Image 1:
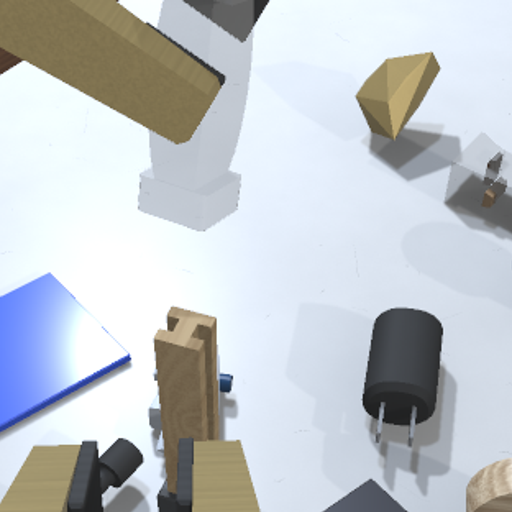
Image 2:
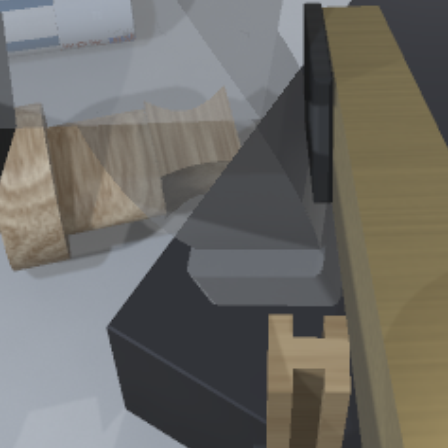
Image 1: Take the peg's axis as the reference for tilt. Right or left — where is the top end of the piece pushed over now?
It is pushed over to the right.

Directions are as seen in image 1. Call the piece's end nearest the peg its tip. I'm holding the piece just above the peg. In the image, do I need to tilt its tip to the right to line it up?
Yes

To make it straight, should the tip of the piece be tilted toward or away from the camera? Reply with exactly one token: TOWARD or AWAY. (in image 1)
AWAY

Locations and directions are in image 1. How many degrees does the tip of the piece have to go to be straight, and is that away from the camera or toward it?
16°, away from the camera

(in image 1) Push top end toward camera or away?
toward

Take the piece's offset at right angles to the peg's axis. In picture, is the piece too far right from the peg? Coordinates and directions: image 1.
Yes

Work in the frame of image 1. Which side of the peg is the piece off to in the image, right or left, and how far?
Right, 2 mm

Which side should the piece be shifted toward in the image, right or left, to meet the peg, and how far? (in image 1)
Left, 2 mm

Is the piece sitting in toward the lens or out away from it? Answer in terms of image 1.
out

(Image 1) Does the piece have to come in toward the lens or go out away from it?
in

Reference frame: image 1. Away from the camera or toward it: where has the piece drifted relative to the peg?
Away from it

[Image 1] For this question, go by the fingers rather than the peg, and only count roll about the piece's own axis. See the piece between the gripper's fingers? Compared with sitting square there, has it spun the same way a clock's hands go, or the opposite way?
It has spun the same way as a clock's hands, by 11°.

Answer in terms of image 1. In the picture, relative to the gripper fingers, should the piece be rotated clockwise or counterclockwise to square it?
It should be rotated counterclockwise.

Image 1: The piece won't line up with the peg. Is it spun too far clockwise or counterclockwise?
It's spun 8° too far clockwise.

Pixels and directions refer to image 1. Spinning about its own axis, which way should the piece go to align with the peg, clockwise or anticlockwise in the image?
It should go anticlockwise.
